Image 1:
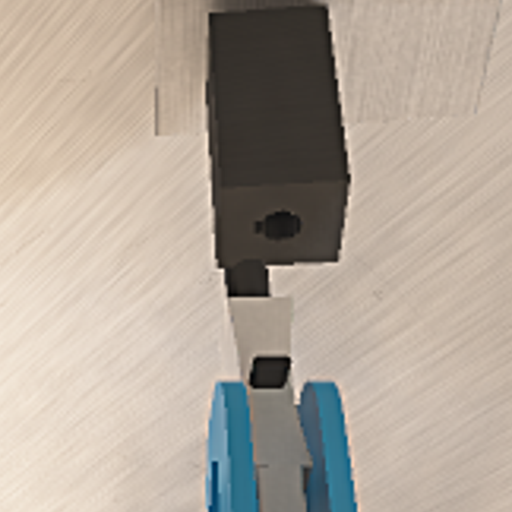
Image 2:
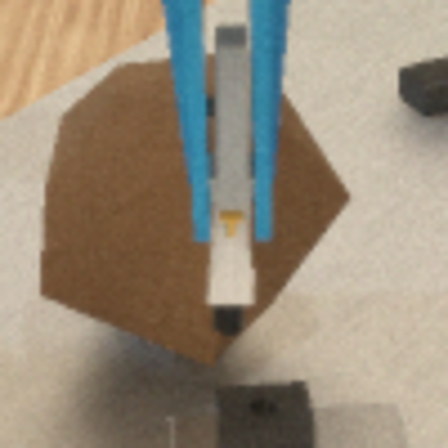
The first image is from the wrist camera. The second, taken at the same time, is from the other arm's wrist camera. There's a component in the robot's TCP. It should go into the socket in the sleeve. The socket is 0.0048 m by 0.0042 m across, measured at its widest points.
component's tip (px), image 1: [248, 270]
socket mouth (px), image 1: [280, 226]
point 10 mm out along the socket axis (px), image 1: [287, 295]
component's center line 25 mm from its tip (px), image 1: [271, 475]
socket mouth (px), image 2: [264, 406]
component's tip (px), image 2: [230, 329]
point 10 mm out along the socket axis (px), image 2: [263, 347]
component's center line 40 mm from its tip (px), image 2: [231, 76]
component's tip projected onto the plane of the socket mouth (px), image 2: [232, 391]
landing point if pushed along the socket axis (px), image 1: [243, 196]
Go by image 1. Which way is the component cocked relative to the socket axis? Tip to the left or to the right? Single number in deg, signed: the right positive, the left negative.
-1
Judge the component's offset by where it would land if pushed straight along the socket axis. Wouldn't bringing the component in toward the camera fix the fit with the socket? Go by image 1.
No
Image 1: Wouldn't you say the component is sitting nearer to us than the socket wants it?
Yes
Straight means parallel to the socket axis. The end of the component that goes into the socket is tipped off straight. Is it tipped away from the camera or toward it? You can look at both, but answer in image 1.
toward
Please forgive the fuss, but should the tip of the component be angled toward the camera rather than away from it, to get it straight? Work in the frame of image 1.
No
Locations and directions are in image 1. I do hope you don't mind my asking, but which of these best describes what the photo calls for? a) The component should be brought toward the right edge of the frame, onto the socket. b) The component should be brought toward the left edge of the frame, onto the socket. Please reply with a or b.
a
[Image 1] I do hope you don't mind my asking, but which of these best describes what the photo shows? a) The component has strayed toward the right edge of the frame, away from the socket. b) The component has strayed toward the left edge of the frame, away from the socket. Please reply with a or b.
b
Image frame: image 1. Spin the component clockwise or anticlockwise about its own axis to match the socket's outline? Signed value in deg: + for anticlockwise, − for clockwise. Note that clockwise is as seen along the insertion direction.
4
